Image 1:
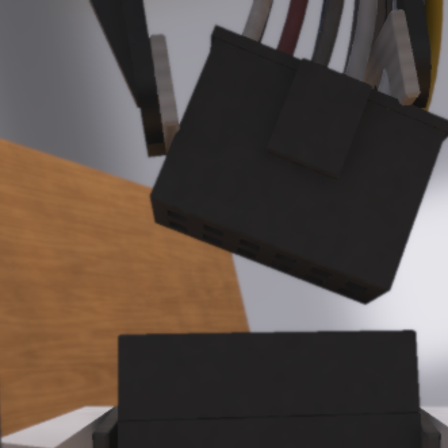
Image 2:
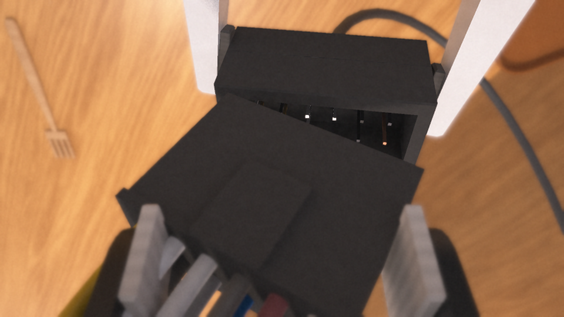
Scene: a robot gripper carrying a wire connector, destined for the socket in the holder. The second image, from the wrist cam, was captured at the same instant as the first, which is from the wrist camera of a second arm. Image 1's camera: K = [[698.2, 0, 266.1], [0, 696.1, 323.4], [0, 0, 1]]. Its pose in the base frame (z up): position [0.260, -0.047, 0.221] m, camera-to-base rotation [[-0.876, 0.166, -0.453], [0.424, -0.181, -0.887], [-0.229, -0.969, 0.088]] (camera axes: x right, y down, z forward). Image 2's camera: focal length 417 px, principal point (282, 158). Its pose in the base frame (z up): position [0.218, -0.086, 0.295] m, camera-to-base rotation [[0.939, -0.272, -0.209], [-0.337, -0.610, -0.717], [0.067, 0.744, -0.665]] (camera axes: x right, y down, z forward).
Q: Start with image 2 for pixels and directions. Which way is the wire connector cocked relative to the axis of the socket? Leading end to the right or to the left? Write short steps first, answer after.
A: Leading end at (316, 153)
20 mm back along its center line: (261, 231)
If it were straight, that would be at (305, 244)
The difference has a component of 46.4 px to the left
At about 6.17 px/mm, that's 46.4 / 6.17 = 7.5 mm
Its tail end leans asin(7.5 / 20) = 22° that way, so its leading end points to the right
Answer: right
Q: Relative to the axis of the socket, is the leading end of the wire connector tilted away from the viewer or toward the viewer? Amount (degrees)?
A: 1 degree toward
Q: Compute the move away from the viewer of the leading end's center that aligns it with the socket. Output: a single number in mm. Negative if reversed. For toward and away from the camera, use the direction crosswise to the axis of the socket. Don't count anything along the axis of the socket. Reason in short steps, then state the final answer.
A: Image 2: leading end at (316, 153), socket at (319, 132)
Image 1: leading end at (265, 255), socket at (263, 337)
Let g be the gap along the axis, d the offset away from image 2's camera, and s the offset to the right in image 2
s ≈ -0.1 mm
In image 2 it looks 4.1 mm out along the axis: 0.7 g + 0.72 d = 4.1
In image 1 it looks 13.2 mm out along the axis: 1.0 g - 0.09 d + 0.01 s = 13.2
Solving: g = 12.6 mm, d = -6.6 mm
Answer: 6.6
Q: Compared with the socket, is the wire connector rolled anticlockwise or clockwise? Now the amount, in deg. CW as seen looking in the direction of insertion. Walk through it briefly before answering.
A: Across its leading end, its midline runs from (232, 118) to (415, 194)
Matched to the socket, that would run from (232, 118) to (415, 194)
So it's rolled about 0°
Answer: 0 degrees
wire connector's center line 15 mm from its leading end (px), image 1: (297, 172)
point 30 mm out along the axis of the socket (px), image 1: (259, 165)
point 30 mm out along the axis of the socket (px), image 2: (305, 250)
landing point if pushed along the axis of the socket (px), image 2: (321, 110)
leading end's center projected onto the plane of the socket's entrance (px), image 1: (267, 334)
